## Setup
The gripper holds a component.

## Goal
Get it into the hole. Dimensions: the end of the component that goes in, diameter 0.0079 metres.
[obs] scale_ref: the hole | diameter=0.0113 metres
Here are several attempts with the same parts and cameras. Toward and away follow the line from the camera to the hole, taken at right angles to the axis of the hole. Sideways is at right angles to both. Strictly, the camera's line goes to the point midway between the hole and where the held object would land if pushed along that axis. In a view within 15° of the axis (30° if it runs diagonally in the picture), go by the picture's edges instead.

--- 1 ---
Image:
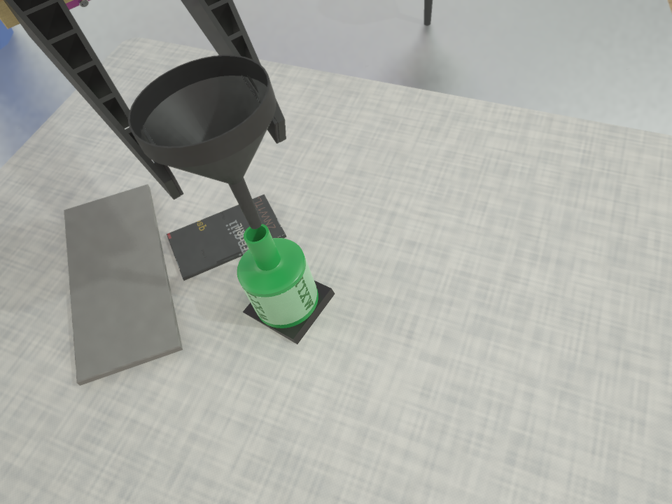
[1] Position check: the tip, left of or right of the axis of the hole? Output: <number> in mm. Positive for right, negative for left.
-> 1.9
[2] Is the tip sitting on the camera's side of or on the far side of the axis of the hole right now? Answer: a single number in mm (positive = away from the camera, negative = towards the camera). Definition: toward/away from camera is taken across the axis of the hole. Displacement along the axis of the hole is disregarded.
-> -4.3
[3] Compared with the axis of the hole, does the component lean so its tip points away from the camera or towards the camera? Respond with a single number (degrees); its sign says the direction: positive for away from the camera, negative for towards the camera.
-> 0.0
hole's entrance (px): (256, 233)
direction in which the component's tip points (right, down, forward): [0.18, 0.61, 0.77]
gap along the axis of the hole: 10.7 mm

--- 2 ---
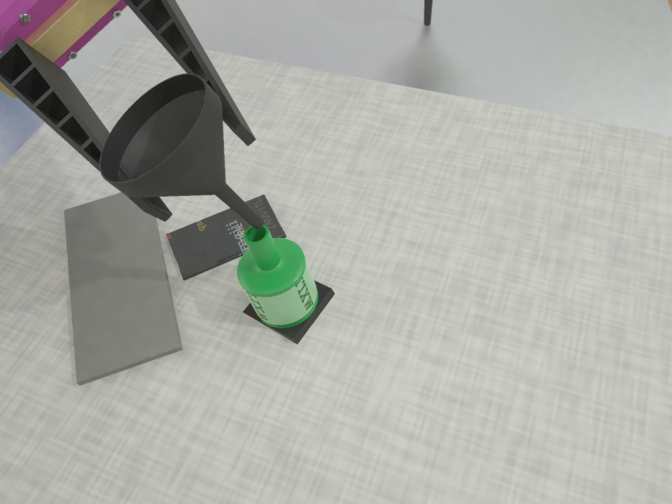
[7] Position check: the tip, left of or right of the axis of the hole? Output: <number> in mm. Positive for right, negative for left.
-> 3.5
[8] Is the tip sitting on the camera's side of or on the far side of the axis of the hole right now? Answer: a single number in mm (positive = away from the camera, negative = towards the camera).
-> 0.7
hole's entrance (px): (256, 233)
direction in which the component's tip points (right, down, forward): [0.48, 0.49, 0.72]
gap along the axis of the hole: 4.7 mm

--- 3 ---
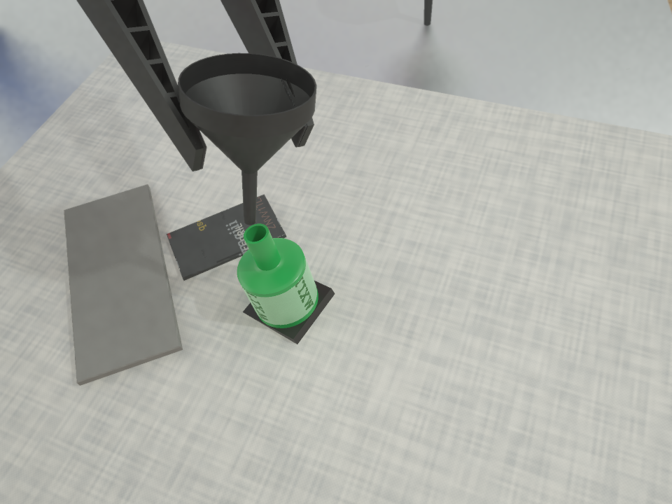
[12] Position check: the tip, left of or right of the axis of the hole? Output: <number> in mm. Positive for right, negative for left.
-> -0.2
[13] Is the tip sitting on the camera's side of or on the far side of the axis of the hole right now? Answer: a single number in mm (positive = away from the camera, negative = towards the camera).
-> 4.8
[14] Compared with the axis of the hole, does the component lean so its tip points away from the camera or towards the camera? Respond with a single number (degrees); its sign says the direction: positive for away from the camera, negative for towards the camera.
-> -2.0
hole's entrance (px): (256, 233)
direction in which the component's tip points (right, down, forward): [-0.10, 0.73, 0.67]
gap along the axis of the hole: 5.5 mm

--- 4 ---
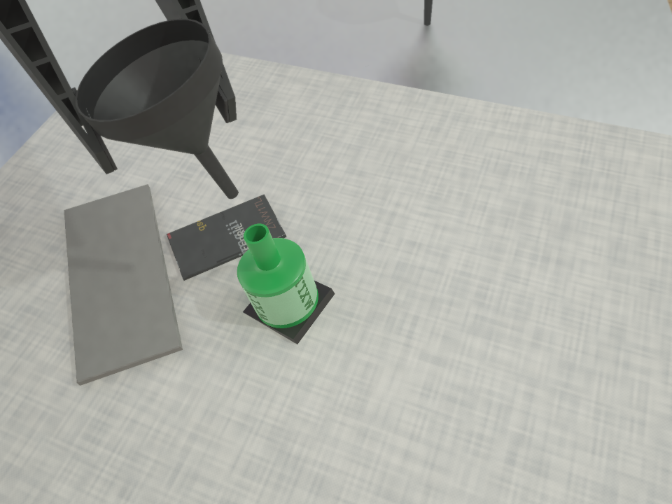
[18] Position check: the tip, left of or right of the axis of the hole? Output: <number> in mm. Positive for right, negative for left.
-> -2.3
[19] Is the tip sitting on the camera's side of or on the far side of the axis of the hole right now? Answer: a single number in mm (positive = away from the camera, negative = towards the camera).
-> 5.5
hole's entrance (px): (256, 233)
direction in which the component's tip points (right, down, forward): [0.31, 0.55, 0.77]
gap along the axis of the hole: 27.0 mm

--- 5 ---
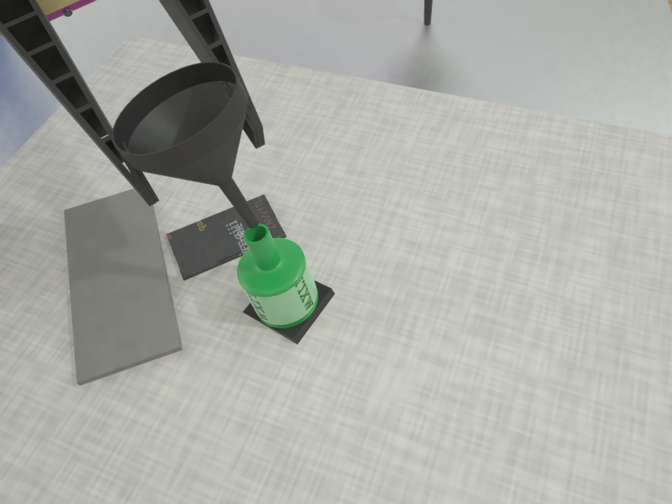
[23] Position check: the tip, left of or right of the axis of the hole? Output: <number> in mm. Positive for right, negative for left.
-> 1.0
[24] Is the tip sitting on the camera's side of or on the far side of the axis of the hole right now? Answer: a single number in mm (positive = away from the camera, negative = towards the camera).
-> 1.9
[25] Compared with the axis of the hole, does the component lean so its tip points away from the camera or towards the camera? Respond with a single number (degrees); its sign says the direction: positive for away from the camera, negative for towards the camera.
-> -3.9
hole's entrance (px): (256, 233)
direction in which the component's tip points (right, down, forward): [0.32, 0.60, 0.73]
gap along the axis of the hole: 5.5 mm

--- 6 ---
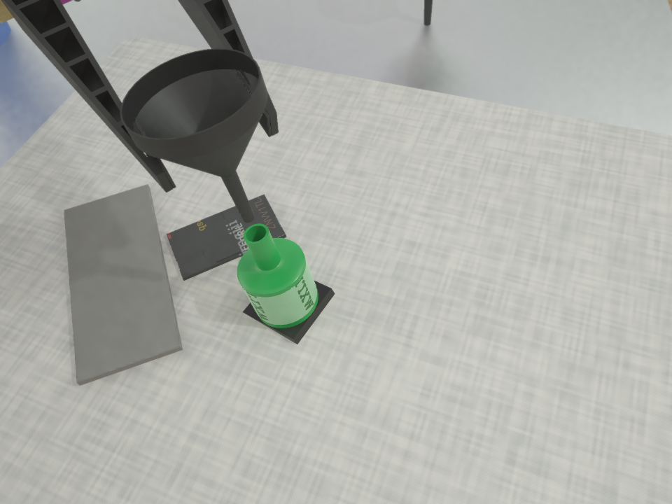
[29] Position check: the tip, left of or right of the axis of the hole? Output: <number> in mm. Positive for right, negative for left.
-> 0.0
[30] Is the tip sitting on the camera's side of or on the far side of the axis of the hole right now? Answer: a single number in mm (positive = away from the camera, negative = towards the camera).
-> 0.0
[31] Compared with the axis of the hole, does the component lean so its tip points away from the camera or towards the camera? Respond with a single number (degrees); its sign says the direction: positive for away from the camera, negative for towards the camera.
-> 0.0
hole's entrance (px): (256, 233)
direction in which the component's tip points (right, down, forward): [0.18, 0.61, 0.77]
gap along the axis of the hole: 12.5 mm

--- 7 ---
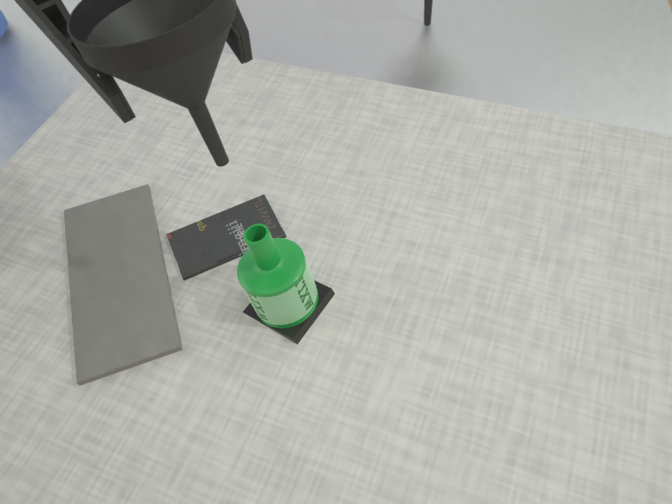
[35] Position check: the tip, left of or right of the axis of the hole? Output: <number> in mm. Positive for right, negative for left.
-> -0.2
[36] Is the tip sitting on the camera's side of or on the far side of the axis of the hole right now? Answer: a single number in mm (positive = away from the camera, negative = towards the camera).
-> 1.7
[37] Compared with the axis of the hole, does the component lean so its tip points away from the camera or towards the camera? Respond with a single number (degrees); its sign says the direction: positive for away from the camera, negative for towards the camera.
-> 0.0
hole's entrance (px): (256, 233)
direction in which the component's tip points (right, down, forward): [0.18, 0.61, 0.77]
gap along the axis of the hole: 50.8 mm

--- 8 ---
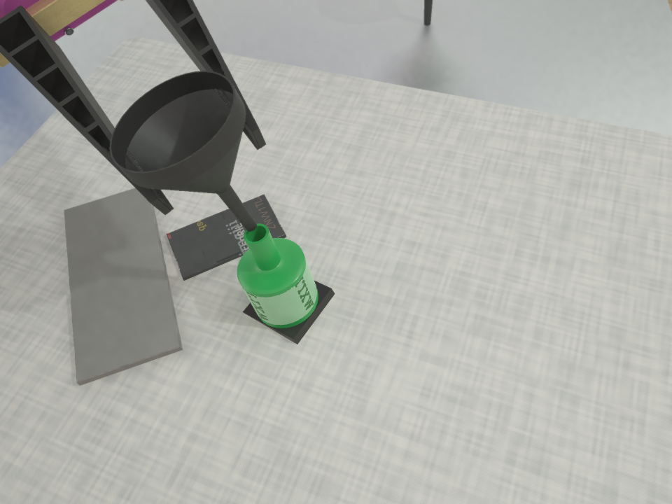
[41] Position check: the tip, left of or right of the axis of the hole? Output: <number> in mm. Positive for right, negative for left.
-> -0.7
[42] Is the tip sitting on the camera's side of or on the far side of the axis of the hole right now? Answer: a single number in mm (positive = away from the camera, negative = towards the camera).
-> 3.6
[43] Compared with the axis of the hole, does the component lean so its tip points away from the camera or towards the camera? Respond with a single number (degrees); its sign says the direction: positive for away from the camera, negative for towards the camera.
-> 0.1
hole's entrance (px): (256, 233)
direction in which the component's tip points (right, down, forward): [0.31, 0.54, 0.78]
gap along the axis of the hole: 2.5 mm
